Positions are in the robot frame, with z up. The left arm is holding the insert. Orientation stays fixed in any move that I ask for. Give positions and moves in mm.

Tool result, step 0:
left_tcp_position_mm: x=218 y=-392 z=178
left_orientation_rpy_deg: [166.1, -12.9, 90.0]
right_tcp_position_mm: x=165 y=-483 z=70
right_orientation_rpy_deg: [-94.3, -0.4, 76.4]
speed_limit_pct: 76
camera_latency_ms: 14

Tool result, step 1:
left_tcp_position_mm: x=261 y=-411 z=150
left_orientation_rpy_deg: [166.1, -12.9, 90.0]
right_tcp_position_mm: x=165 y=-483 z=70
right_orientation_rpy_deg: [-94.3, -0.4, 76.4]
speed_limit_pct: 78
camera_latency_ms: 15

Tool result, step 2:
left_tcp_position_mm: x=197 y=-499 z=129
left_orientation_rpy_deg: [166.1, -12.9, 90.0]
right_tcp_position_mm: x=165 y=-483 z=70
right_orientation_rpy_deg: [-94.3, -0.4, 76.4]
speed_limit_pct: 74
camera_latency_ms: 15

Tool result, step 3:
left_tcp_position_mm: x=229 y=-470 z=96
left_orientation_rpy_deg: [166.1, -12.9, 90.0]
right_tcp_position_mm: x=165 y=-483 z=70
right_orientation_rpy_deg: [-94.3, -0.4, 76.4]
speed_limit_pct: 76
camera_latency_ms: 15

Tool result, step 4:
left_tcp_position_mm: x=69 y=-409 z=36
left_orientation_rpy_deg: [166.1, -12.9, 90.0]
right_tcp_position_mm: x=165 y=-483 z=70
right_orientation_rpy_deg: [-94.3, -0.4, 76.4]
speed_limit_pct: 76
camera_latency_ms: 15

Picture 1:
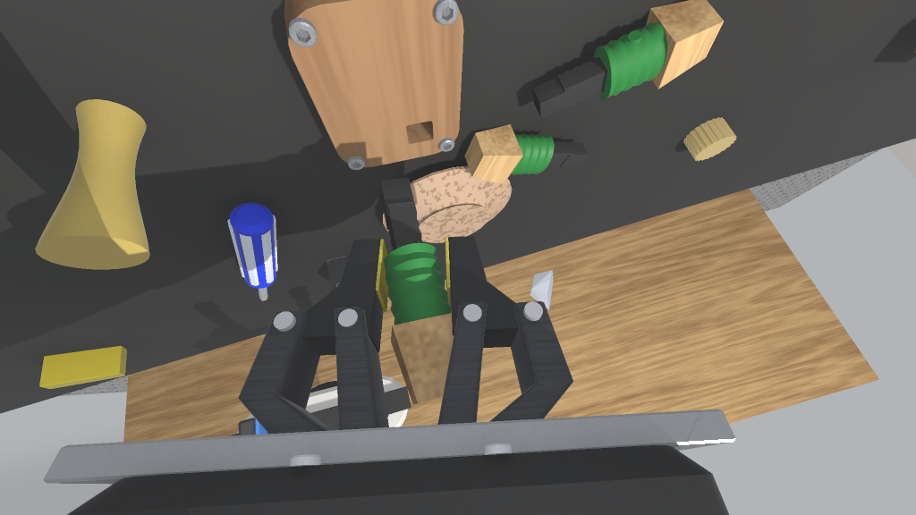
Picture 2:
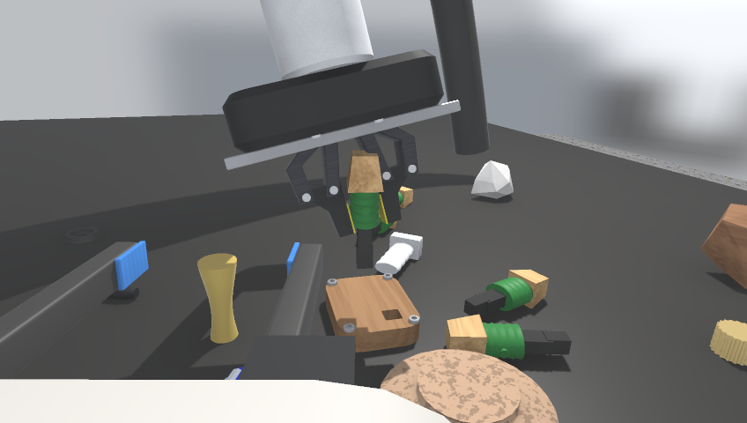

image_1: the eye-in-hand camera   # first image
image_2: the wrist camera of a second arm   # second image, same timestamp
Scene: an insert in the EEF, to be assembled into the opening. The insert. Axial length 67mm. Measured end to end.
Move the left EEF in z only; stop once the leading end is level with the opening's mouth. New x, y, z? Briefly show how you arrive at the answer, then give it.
Now at x=69 y=-409 z=36
Move by x=0 y=0 z=-29
x: 69 + 0 = 69
y: -409 + 0 = -409
z: 36 - 29 = 7
Answer: x=69 y=-409 z=7
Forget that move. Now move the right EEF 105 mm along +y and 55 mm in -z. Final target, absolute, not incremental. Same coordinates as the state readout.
x=165 y=-378 z=15
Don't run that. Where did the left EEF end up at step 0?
x=218 y=-392 z=178
